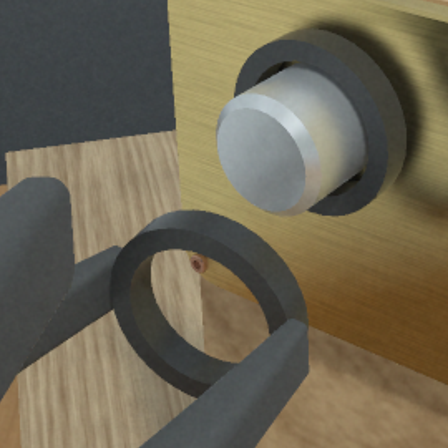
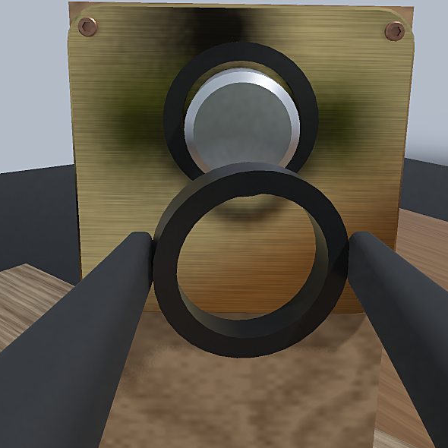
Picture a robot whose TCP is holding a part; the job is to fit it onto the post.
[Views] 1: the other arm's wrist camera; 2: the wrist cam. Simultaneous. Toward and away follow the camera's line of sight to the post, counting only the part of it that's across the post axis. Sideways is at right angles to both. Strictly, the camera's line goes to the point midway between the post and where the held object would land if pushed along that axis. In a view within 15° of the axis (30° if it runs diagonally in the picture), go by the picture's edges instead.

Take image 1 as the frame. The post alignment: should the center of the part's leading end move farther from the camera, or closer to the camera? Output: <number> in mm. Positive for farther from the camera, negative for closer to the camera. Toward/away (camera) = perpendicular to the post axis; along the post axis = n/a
-14

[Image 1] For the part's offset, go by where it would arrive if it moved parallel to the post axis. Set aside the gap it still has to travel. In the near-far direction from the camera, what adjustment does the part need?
Move it nearer the camera.
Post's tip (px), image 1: x=260, y=160
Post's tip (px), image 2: x=242, y=132
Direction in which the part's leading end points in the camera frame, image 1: [0.39, -0.39, 0.83]
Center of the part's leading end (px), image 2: x=246, y=254

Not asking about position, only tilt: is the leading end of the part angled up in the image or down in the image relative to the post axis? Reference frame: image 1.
Up

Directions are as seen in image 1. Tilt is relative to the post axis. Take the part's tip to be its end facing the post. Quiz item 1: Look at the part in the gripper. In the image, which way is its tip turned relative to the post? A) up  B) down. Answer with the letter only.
A

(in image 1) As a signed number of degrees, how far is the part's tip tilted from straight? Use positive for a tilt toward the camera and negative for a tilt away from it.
-7°

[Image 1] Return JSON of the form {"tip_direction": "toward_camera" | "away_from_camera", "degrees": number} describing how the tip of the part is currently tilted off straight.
{"tip_direction": "away_from_camera", "degrees": 7}
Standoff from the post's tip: 14 mm
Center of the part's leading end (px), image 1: x=217, y=297
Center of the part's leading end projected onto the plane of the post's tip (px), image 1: x=267, y=260
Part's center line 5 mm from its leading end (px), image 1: x=203, y=313
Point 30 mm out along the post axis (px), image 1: x=144, y=235
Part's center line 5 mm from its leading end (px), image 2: x=252, y=264
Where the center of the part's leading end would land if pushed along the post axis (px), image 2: x=244, y=229
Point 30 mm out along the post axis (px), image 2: x=247, y=163
